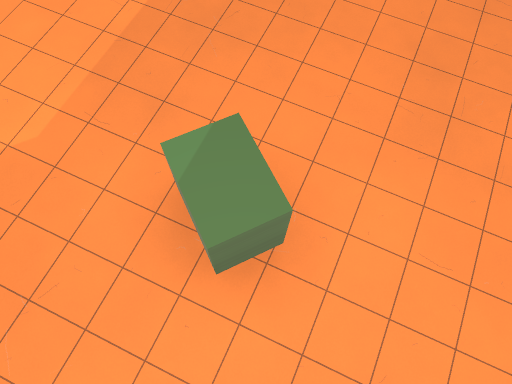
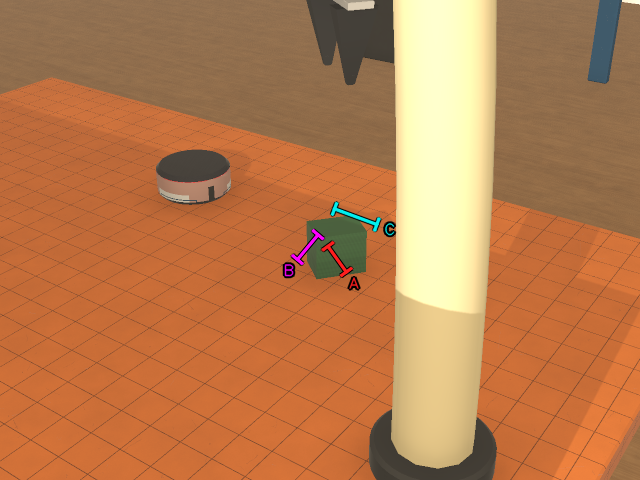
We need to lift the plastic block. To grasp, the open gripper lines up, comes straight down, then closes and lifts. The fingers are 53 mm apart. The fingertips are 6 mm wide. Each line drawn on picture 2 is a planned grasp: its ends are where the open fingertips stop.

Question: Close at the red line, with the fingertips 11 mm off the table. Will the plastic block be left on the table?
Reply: No
